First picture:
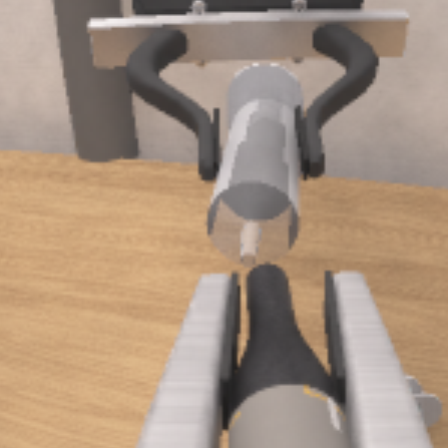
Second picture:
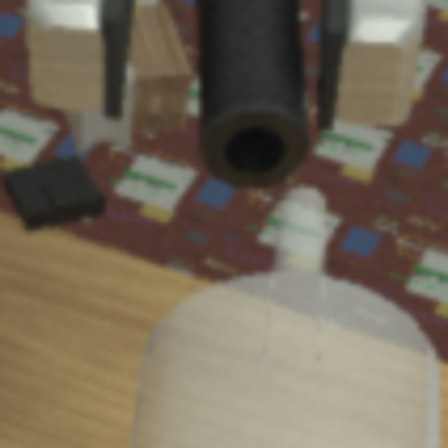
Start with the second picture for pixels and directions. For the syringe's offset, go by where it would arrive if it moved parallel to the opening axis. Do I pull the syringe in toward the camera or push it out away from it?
Push it out away from the camera, 1.0 mm.
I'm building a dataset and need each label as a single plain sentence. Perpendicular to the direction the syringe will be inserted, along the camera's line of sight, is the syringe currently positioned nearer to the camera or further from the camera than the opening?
It is positioned nearer to the camera.
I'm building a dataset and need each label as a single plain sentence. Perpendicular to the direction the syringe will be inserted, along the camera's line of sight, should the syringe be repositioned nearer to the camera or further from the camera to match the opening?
It should be repositioned further from the camera.
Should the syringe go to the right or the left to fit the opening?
It should go to the left.
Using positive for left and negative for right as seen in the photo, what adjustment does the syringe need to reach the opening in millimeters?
+3.6 mm
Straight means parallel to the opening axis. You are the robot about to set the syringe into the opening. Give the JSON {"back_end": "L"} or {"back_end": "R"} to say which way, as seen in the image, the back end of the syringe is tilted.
{"back_end": "L"}
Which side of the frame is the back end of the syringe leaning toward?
Left
